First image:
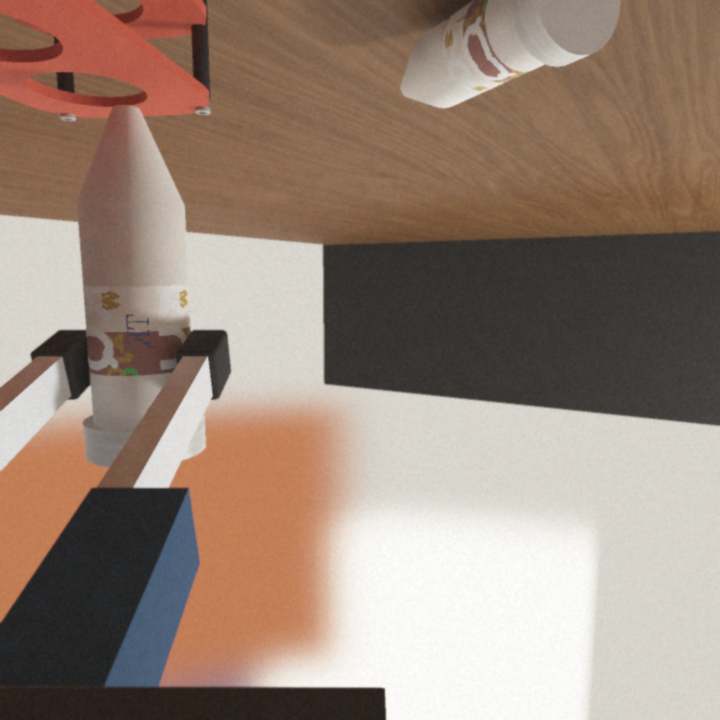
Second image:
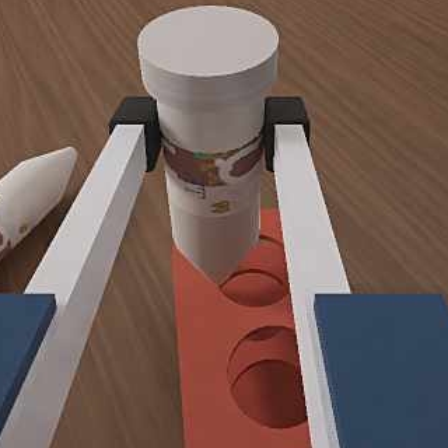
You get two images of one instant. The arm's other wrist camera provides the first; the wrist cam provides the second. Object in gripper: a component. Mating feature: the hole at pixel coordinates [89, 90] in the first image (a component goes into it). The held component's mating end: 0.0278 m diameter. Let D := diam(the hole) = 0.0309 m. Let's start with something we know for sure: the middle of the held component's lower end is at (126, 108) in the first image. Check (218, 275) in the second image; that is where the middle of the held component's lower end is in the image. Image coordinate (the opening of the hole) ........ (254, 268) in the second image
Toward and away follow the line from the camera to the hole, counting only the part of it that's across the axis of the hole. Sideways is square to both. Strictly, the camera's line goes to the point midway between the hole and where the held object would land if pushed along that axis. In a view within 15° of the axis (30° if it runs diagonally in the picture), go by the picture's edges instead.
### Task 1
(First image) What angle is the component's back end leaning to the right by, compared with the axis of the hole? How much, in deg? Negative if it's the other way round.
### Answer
0.5
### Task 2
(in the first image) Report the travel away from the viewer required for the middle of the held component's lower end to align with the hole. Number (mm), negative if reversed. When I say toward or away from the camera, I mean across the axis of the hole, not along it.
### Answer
12
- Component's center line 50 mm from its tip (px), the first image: (137, 296)
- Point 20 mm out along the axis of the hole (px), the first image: (93, 165)
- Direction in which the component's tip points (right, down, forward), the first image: [0.00, -0.99, -0.16]
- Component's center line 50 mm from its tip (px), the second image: (214, 172)
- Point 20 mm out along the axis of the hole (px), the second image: (255, 233)
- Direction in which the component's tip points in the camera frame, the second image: [0.00, 0.80, 0.59]
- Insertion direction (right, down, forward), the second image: [0.00, 0.79, 0.61]
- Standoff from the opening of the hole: 7 mm
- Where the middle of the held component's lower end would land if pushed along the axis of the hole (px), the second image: (218, 286)
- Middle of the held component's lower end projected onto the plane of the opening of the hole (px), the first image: (124, 81)
